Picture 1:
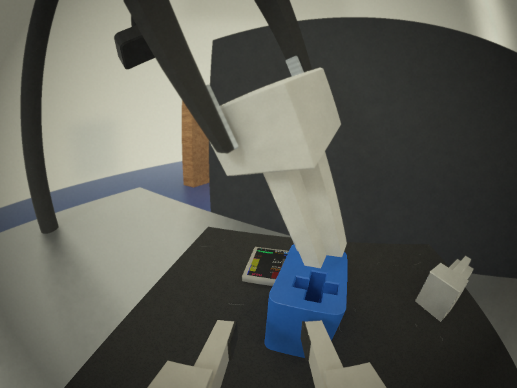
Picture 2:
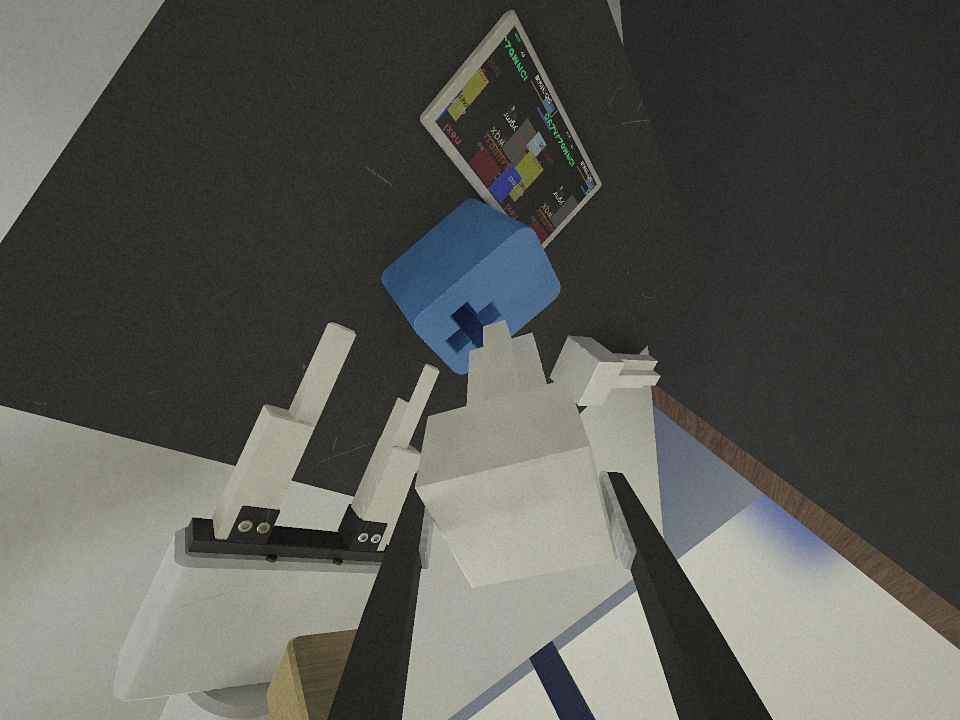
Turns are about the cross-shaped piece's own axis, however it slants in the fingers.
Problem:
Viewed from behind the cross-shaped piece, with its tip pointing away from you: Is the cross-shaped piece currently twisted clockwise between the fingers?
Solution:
No
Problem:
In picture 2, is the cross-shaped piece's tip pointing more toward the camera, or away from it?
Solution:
Away
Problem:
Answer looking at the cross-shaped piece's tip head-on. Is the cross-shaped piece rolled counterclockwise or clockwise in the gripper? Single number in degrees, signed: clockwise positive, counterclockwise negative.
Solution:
+18.1
